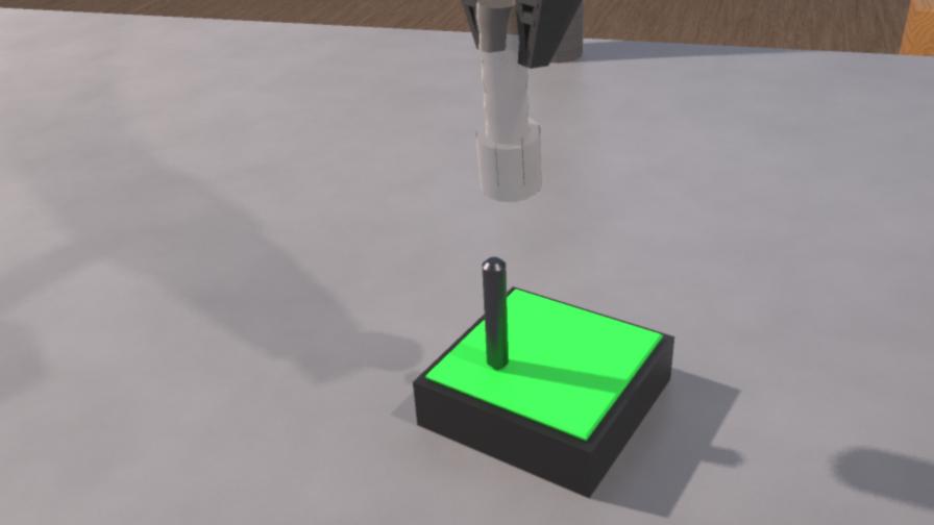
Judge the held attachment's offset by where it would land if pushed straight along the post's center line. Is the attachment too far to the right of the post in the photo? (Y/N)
Y

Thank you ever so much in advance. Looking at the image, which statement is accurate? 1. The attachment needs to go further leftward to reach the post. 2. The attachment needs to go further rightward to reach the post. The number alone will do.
1

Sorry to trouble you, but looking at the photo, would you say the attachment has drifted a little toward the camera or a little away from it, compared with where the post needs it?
away

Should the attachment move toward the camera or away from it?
toward

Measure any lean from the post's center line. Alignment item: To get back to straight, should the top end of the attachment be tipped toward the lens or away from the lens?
The top end should be tipped 9° away from the lens.

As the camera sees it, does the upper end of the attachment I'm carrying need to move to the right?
Yes

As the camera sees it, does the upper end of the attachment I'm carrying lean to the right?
No

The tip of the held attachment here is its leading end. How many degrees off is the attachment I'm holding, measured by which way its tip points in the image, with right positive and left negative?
2°
